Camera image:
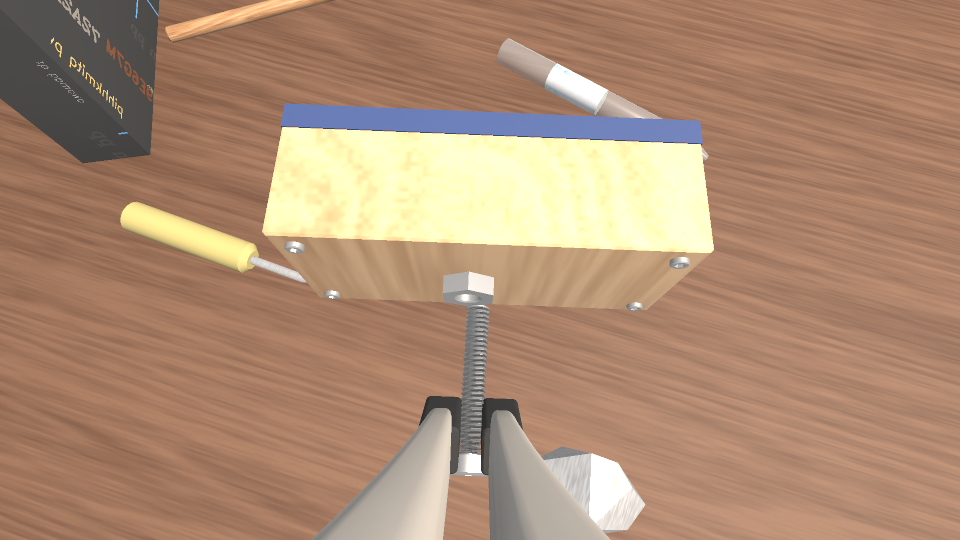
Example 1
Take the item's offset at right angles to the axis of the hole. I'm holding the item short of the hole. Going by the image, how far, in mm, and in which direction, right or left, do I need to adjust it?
2.7 mm, left
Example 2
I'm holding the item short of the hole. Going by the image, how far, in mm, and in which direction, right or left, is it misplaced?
2.7 mm, right
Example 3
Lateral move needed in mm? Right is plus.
-2.7 mm
